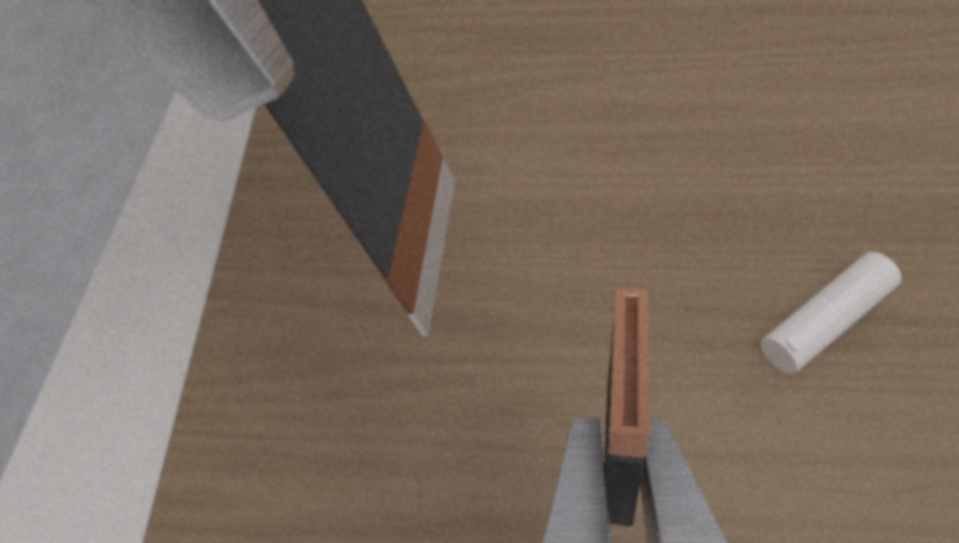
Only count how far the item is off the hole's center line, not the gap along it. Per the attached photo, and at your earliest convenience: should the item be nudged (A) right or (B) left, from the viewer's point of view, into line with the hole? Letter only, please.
A
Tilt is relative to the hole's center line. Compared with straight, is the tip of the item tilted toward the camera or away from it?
The tip is tilted 8° away from the camera.
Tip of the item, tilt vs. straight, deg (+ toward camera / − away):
-8°
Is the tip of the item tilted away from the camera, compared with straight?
Yes
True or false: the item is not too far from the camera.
True
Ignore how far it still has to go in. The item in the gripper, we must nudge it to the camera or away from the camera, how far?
Away from the camera, 7.8 mm.
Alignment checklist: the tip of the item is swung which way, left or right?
right
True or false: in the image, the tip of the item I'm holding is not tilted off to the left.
True
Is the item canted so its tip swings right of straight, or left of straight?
Right
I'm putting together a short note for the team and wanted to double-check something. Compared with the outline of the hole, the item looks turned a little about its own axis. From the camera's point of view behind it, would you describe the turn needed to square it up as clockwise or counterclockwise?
Clockwise
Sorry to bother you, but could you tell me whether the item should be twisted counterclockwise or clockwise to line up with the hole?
Clockwise
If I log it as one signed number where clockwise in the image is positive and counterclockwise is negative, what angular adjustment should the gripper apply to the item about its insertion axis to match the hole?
2°
